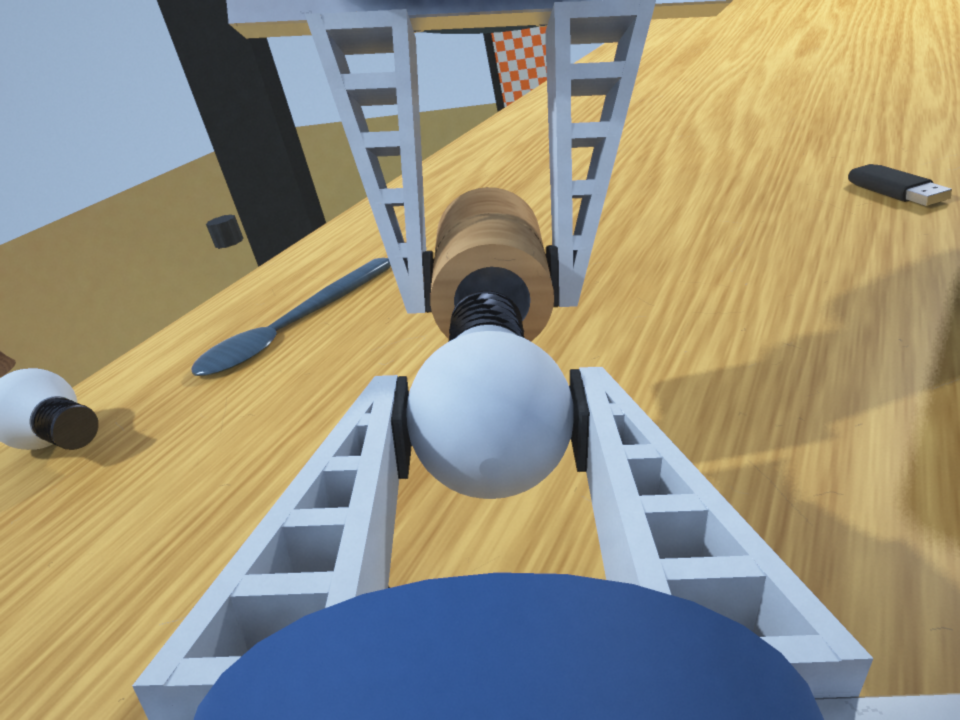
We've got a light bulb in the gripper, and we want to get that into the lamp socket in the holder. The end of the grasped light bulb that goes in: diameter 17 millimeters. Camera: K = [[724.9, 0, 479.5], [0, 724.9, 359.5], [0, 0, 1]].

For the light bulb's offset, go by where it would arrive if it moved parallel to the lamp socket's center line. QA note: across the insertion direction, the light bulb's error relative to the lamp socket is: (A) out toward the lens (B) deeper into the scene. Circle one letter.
B
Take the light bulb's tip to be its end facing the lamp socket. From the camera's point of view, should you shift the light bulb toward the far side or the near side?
The near side
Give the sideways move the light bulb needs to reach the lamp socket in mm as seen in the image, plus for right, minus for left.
+1.7 mm
